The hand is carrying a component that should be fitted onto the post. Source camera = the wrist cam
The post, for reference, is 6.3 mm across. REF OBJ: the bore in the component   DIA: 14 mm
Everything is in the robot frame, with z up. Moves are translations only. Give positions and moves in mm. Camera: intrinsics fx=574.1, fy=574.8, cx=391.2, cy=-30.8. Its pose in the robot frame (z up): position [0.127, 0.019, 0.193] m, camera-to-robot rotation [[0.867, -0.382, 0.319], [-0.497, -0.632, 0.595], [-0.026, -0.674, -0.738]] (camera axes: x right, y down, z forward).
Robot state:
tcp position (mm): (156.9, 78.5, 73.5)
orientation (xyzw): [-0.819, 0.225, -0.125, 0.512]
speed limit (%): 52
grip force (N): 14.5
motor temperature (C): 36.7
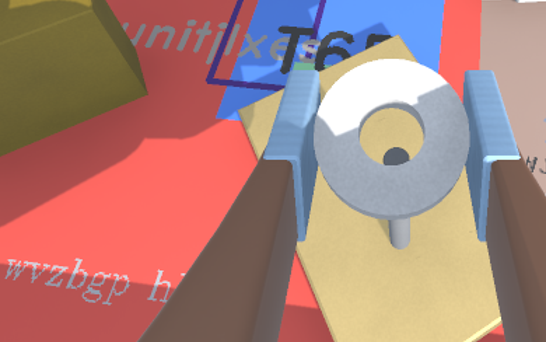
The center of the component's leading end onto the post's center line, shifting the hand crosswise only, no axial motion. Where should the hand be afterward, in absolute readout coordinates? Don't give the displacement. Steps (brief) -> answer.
Now at (156.9, 78.5, 73.5)
Move by (0.7, -0.4, 0.0)
x: 156.9 + 0.7 = 157.6
y: 78.5 - 0.4 = 78.1
z: 73.5 + 0.0 = 73.5
So: (157.6, 78.1, 73.5)
